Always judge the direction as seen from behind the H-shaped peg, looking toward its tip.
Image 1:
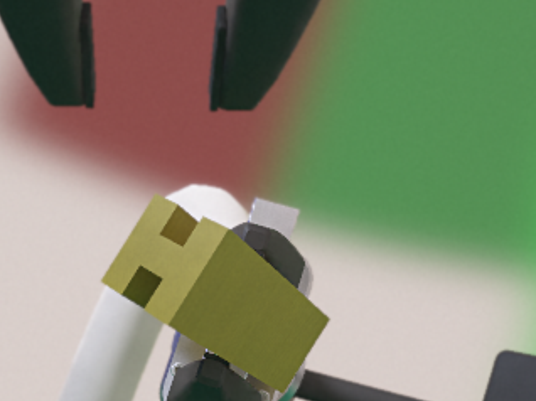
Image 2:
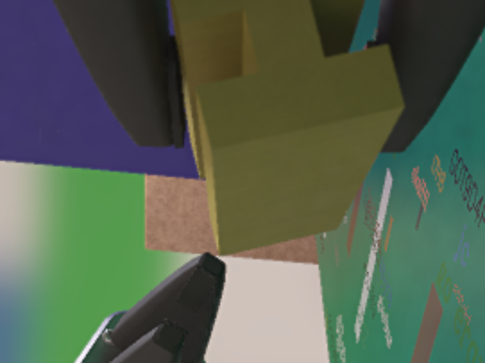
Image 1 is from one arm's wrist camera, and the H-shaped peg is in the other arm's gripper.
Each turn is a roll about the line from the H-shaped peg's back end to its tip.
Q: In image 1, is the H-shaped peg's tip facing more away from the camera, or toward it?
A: toward
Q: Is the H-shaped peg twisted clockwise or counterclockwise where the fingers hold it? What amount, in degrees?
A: counterclockwise, 15°
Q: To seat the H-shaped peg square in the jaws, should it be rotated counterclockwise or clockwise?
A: clockwise
